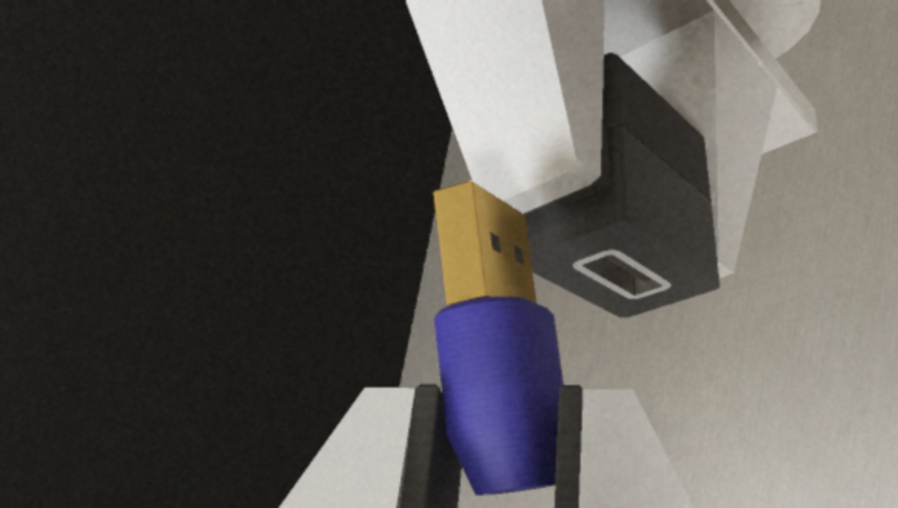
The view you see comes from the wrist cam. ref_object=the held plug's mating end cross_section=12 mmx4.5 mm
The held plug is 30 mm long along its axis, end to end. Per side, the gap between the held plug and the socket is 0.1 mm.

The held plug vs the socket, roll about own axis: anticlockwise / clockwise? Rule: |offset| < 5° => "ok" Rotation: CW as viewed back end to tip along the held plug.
Clockwise

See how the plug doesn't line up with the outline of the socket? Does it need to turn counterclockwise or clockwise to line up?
counterclockwise

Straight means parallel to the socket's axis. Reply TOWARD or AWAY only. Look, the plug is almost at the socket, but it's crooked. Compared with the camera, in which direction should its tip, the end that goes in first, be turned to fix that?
AWAY

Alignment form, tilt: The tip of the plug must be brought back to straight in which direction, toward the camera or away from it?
The tip must be brought back 10° away from the camera.

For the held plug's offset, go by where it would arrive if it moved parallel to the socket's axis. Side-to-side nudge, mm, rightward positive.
16 mm

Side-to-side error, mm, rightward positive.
-16 mm

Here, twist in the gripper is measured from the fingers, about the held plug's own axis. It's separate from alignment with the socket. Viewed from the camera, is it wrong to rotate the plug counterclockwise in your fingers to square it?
Yes

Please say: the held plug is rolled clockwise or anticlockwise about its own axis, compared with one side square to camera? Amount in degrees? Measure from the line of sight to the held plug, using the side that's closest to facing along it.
26° anticlockwise

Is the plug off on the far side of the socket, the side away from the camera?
No

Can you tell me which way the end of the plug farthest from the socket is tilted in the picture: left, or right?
Right

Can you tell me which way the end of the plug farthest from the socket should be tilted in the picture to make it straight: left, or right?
Left
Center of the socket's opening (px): (623, 275)
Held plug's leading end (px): (481, 202)
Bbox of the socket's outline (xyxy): [580, 253, 663, 295]
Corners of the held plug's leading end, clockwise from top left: (432, 190), (472, 178), (525, 213), (489, 222)
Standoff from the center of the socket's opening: 1 mm
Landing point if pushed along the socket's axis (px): (481, 191)
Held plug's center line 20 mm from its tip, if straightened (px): (482, 383)
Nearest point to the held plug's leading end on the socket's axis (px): (624, 284)
